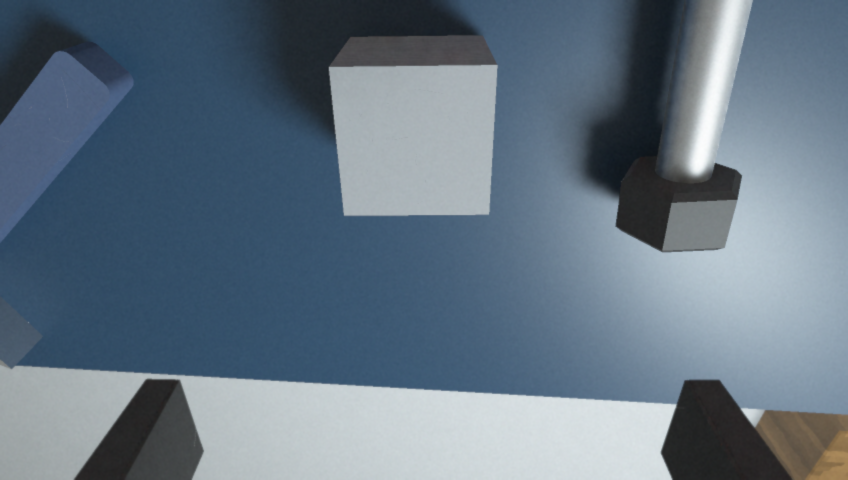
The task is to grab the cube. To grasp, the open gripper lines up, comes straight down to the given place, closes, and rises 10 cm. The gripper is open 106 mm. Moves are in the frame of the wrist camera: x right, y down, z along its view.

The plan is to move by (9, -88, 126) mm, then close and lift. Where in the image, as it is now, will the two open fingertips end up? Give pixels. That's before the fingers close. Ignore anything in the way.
(332, 134) and (562, 133)

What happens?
It's held firmly, and lifts cleanly.
